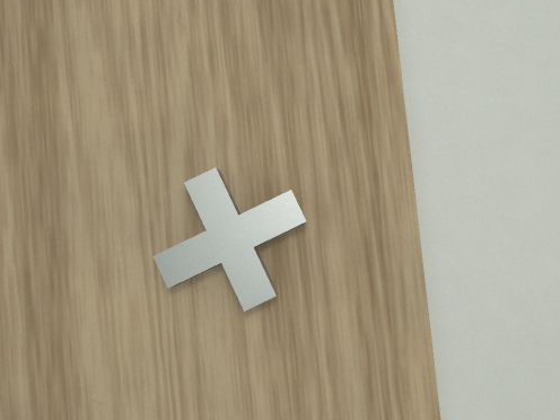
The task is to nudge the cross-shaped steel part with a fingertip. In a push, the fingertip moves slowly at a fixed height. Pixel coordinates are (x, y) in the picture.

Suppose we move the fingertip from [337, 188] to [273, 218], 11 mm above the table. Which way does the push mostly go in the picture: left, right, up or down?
left

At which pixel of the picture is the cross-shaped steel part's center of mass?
[231, 239]

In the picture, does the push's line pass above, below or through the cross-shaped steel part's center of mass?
Through it

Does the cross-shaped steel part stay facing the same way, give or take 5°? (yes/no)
yes
